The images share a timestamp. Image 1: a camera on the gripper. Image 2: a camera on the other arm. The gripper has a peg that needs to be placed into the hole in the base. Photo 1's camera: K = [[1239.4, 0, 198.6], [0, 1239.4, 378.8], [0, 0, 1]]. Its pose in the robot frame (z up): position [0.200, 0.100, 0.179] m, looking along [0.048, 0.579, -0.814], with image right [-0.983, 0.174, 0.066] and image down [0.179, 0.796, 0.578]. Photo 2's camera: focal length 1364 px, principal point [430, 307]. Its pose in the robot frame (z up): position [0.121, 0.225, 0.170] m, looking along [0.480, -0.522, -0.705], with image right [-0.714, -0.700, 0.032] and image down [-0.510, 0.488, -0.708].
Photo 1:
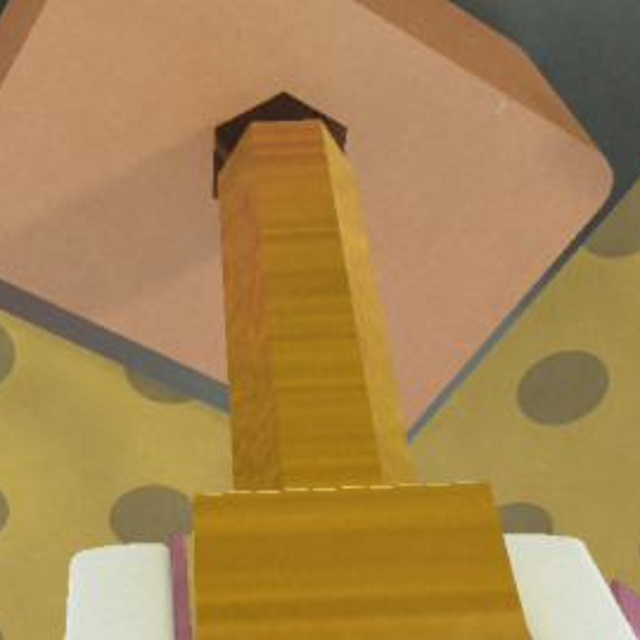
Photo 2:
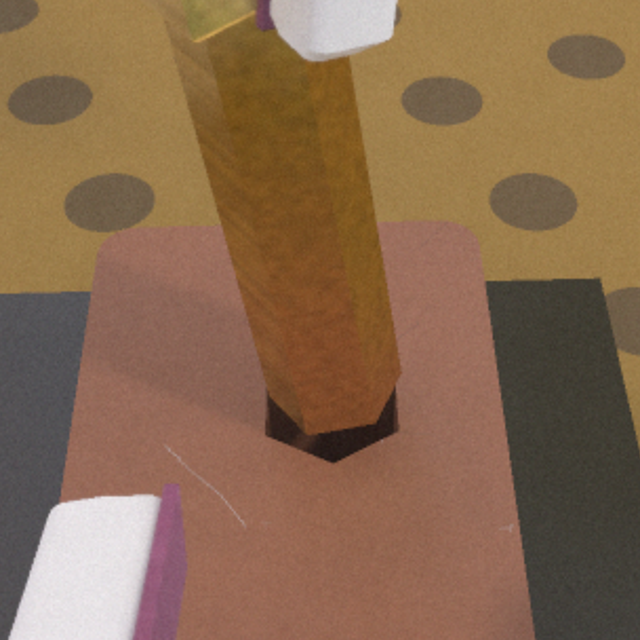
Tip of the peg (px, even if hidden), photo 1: [284, 169]
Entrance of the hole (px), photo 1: [278, 162]
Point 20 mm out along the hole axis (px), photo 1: [303, 254]
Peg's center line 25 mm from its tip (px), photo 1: [303, 318]
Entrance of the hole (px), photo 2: [331, 404]
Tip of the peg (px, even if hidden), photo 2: [336, 388]
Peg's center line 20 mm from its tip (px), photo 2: [307, 255]
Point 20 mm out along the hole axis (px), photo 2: [327, 270]
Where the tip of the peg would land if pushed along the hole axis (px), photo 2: [336, 404]
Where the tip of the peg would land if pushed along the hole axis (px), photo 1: [281, 158]
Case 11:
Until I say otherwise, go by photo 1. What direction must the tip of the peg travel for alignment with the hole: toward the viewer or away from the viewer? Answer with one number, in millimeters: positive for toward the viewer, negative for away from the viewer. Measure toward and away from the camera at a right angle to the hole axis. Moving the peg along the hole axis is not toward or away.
-0.4
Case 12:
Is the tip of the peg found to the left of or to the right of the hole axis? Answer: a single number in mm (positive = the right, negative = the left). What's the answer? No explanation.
0.4
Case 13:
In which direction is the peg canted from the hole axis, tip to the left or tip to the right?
Right
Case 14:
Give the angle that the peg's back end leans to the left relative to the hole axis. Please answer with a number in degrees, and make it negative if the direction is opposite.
5
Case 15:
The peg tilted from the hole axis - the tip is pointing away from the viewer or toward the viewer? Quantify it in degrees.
6 degrees toward
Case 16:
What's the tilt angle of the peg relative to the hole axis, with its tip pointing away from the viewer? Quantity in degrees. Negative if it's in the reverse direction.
-6
